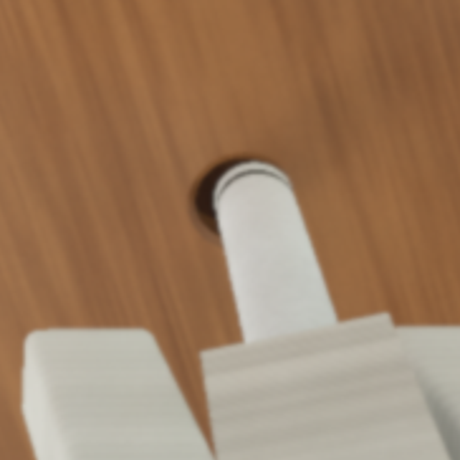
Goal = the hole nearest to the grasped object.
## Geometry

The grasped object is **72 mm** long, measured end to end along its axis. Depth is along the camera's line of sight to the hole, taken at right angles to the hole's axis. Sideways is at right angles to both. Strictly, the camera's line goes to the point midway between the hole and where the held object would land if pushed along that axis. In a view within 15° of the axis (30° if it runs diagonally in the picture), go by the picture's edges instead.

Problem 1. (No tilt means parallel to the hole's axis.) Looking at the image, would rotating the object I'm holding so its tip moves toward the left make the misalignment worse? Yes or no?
No
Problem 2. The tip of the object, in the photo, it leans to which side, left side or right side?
right
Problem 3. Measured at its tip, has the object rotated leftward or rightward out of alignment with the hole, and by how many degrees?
Rightward, 5°
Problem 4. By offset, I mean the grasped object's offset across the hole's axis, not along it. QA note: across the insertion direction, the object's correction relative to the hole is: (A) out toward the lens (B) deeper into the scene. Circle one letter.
B
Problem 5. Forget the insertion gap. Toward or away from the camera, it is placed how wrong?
Too much toward the camera
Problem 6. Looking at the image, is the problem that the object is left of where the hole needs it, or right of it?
It's right of it.
